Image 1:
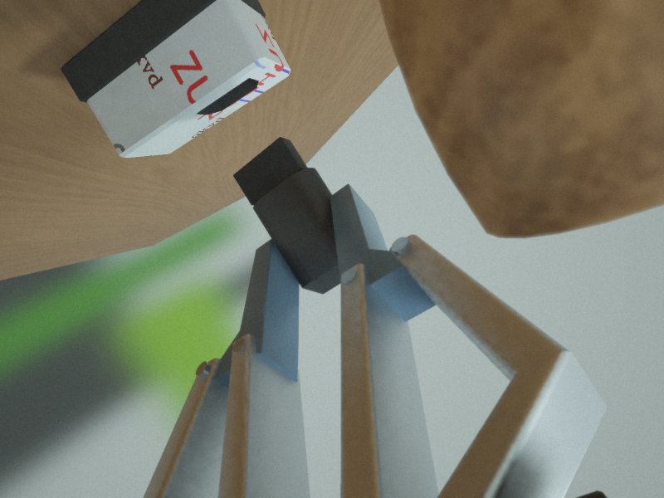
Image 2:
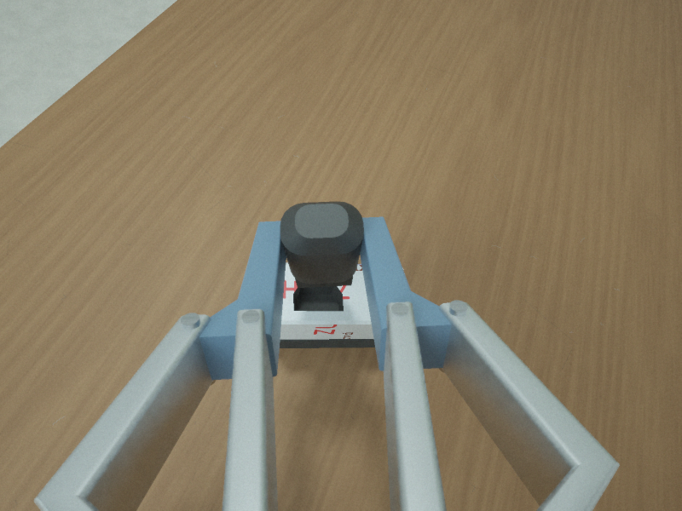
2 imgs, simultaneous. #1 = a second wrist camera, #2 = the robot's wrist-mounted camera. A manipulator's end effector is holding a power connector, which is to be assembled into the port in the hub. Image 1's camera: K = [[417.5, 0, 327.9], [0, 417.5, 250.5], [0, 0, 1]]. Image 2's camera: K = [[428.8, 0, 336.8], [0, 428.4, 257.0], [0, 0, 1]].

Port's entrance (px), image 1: (230, 98)
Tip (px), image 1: (264, 158)
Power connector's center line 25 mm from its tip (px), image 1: (299, 213)
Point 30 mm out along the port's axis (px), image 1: (271, 171)
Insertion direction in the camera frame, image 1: [-0.47, -0.87, -0.14]
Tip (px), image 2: (323, 270)
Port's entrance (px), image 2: (318, 296)
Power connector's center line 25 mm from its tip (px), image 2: (323, 252)
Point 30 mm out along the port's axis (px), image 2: (325, 267)
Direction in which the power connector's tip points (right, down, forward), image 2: [-0.02, 0.32, 0.95]
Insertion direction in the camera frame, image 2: [-0.14, 0.49, 0.86]
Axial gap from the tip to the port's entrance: 24 mm
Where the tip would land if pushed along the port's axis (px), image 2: (318, 294)
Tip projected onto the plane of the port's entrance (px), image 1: (232, 98)
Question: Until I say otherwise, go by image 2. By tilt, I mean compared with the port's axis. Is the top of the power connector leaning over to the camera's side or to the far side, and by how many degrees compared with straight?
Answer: To the camera's side, 12 degrees.
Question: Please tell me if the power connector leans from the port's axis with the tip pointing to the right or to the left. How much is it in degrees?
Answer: 5° right
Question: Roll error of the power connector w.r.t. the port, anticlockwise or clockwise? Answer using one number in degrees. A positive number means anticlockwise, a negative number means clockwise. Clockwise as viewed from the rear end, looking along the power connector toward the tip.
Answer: 1
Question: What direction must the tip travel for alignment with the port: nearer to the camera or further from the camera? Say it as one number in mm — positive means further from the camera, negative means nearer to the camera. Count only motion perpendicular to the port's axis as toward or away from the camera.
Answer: -1
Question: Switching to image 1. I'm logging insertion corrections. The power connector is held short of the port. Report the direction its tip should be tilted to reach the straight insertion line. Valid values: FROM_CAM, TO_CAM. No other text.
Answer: TO_CAM
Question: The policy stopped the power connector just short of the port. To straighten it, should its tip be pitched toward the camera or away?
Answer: Its tip should be pitched toward the camera.
